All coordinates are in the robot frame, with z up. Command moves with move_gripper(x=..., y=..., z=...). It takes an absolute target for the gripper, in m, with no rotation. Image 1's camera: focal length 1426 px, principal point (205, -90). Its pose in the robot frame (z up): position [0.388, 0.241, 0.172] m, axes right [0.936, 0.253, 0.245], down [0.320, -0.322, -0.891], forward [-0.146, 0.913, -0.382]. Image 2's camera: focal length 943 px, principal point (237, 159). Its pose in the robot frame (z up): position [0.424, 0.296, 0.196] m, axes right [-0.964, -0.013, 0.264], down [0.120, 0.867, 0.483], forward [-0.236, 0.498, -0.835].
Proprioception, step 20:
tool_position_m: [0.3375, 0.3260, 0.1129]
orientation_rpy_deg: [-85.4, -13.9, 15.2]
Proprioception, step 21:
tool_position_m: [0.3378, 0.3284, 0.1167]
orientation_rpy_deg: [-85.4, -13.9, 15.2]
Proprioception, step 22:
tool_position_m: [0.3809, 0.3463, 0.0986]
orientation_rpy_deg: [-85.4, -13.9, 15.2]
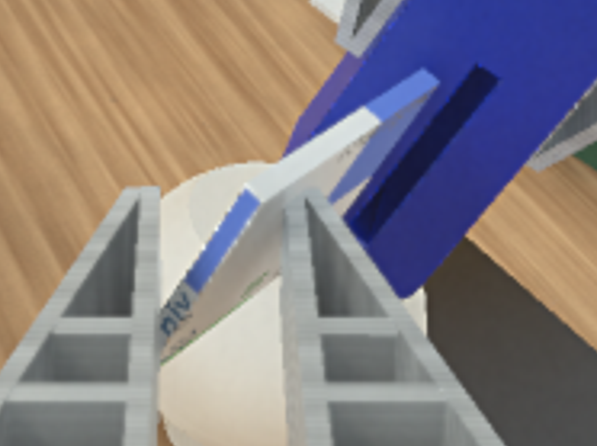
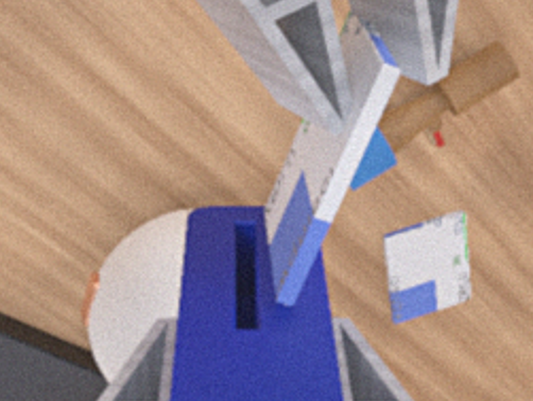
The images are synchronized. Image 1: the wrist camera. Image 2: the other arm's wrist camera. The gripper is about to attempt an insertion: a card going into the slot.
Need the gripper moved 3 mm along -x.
move_gripper(x=0.3779, y=0.3463, z=0.0986)
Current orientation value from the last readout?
[-85.4, -13.9, 15.2]
